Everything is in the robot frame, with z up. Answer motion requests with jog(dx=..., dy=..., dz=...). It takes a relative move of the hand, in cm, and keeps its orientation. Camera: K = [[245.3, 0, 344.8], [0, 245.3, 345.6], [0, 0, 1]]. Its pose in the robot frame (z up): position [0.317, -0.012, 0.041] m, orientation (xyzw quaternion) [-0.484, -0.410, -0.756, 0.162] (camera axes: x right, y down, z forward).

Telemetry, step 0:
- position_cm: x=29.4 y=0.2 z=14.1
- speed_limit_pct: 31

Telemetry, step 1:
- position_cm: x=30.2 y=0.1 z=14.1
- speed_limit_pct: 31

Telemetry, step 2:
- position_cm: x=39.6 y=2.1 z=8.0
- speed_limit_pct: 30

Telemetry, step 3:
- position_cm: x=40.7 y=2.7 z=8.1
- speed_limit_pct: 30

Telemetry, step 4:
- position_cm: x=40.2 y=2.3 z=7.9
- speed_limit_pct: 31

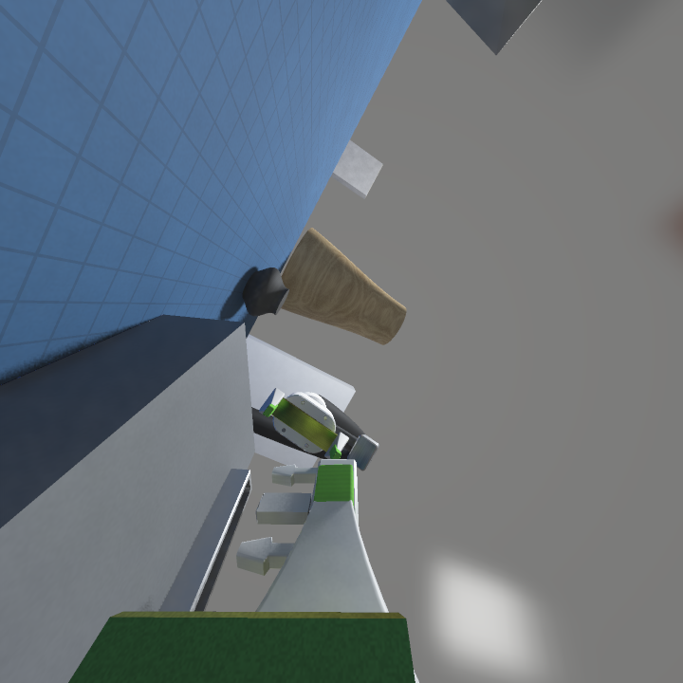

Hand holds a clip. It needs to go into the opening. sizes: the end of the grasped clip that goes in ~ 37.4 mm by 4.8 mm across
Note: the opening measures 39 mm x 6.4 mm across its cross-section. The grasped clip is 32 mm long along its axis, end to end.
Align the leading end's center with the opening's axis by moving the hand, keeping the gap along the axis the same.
jog(dx=-0.8, dy=-1.3, dz=-0.2)
